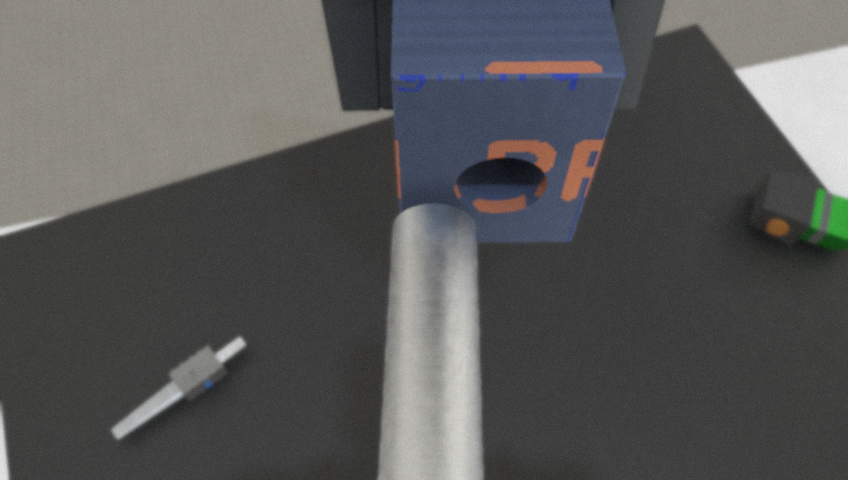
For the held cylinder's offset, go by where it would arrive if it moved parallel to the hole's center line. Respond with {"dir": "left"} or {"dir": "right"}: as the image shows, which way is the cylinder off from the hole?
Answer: {"dir": "left"}

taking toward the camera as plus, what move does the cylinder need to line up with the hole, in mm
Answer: +4.3 mm

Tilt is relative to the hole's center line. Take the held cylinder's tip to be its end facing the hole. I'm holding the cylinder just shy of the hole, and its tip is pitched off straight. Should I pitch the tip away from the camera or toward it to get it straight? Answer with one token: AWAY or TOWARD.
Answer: TOWARD

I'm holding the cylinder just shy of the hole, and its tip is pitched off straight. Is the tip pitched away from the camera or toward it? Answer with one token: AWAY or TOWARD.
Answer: AWAY
